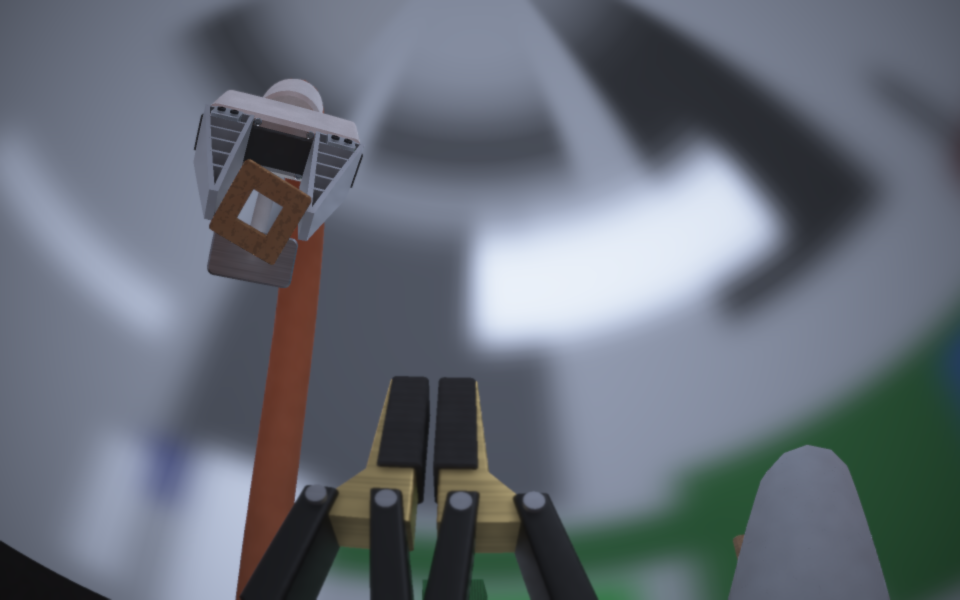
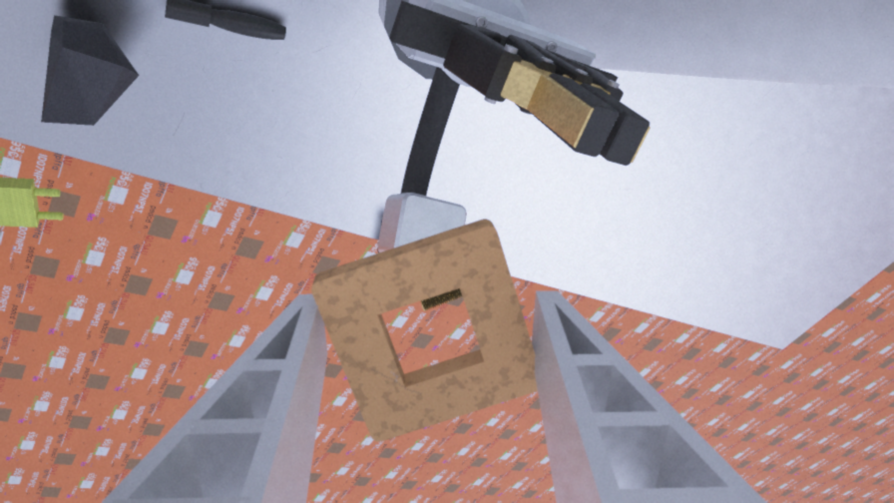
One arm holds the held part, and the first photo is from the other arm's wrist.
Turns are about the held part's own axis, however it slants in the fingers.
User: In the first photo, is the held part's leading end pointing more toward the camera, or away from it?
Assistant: Toward
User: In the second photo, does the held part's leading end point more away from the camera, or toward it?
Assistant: Away
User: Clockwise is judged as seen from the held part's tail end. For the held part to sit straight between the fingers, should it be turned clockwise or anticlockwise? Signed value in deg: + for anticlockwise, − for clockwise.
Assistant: -17
